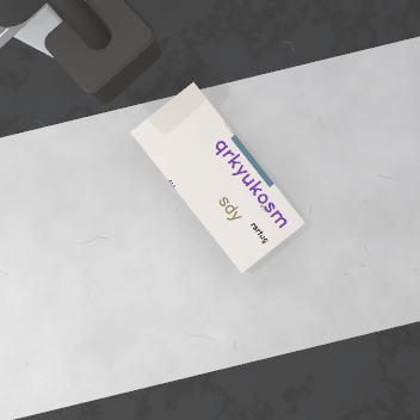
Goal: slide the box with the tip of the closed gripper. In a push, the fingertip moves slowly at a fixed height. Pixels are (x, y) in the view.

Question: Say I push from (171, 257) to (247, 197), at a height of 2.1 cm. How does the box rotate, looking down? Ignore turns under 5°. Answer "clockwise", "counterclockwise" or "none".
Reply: counterclockwise
